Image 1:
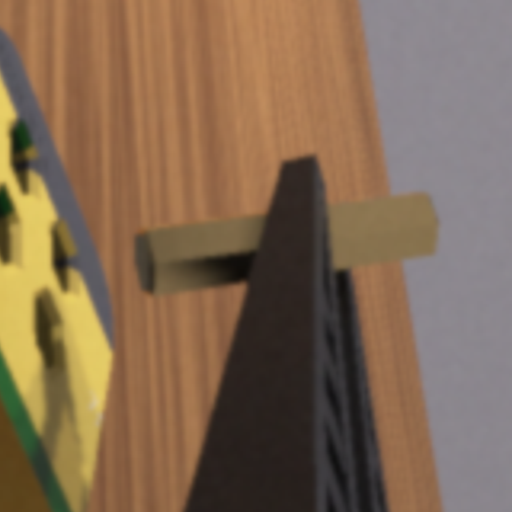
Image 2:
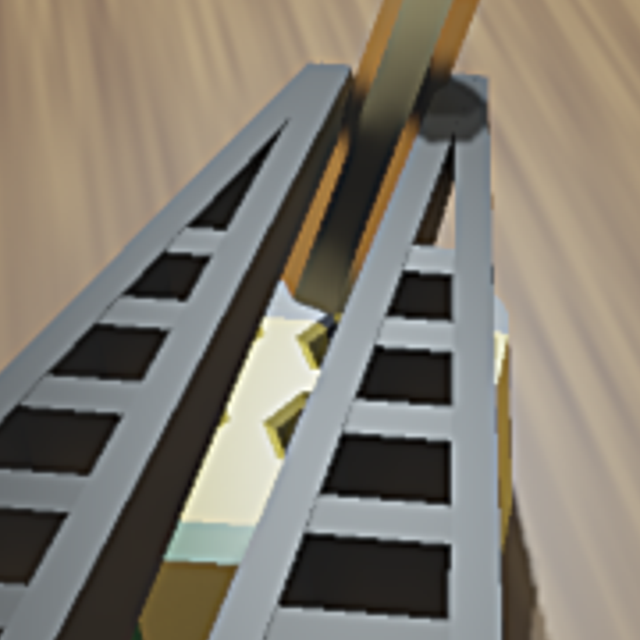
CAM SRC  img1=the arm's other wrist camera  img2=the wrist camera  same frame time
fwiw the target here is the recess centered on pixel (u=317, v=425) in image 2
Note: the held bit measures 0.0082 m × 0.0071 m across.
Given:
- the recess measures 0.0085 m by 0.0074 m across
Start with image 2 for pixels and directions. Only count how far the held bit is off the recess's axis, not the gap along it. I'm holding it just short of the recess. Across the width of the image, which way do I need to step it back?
To the left.

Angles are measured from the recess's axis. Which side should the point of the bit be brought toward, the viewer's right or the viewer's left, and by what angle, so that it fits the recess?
The viewer's right, 24.4°

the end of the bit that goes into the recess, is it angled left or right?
left

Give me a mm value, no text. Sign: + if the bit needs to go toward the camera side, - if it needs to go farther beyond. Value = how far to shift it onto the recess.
7.4

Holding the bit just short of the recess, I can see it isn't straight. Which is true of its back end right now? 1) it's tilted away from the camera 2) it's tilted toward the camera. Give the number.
1
